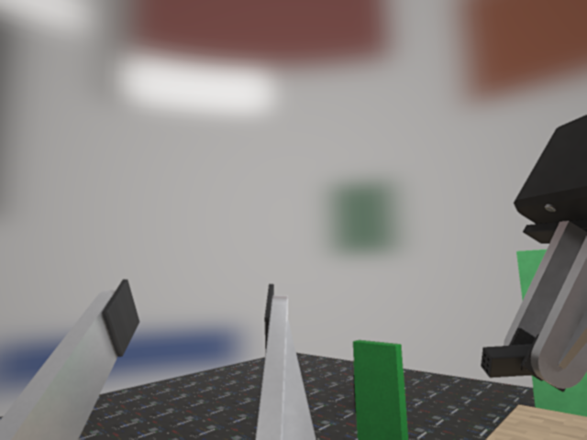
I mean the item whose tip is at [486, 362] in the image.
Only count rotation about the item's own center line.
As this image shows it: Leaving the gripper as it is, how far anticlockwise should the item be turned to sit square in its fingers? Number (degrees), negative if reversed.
21
